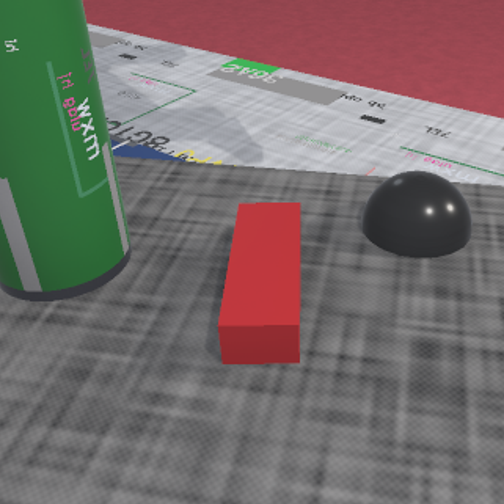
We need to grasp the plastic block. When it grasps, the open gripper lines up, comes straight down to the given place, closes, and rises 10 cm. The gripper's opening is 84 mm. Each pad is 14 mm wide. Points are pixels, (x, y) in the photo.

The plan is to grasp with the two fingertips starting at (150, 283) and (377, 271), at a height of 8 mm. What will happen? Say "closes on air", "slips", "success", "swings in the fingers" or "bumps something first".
success
